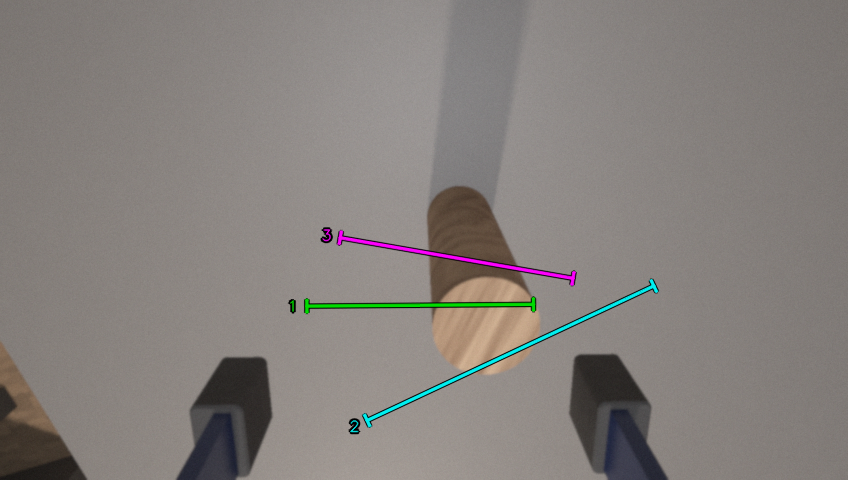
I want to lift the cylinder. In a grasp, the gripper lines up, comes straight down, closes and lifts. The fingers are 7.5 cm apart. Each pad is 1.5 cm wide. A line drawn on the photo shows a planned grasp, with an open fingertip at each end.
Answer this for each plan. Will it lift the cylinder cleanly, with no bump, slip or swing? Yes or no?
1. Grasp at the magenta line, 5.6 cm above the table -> Yes
